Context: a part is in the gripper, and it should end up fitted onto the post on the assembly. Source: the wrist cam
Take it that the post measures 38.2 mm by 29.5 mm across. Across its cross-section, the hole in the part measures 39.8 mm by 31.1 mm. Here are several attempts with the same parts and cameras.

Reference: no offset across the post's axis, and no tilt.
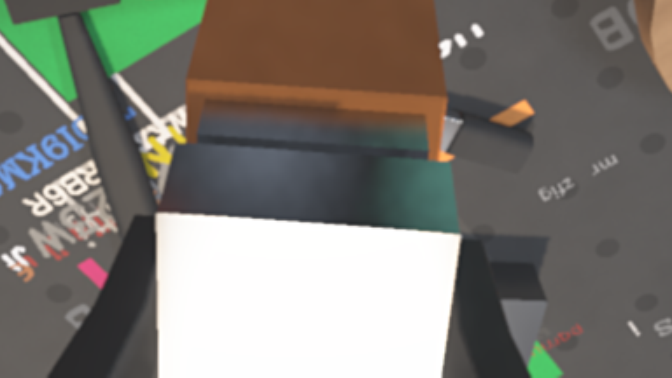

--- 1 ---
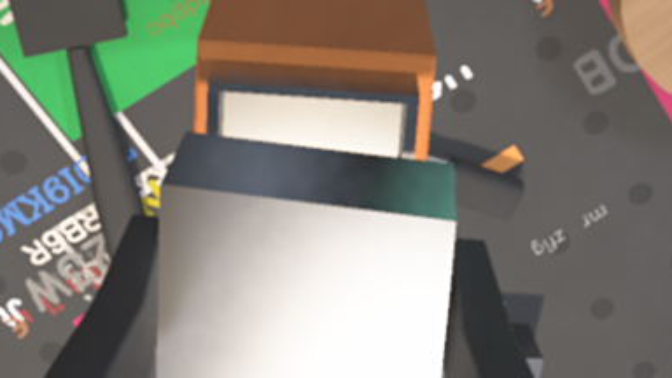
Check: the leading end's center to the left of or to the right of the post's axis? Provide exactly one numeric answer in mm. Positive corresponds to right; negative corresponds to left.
1.3
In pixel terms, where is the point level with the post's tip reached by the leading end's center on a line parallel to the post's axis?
(315, 178)
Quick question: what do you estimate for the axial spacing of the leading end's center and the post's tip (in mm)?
18.4 mm

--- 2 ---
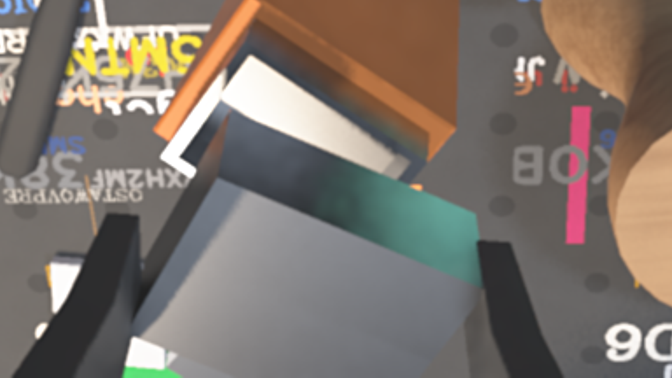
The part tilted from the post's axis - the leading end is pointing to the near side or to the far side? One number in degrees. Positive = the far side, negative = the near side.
-5
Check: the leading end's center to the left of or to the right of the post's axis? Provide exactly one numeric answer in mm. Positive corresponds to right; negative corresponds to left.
5.8
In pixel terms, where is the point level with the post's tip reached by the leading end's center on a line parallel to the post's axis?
(318, 184)
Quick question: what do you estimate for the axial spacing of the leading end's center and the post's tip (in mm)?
14.0 mm

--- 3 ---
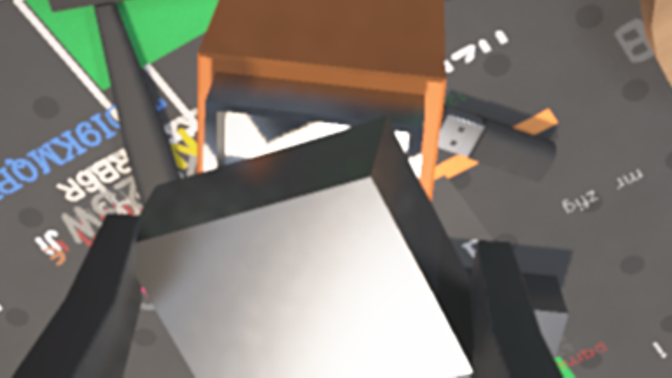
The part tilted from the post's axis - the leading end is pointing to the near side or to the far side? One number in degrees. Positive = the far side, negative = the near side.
2
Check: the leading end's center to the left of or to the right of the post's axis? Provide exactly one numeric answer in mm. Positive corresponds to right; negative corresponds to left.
2.2
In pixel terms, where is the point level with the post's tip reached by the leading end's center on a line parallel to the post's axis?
(321, 183)
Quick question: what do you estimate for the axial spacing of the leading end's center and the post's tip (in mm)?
13.4 mm
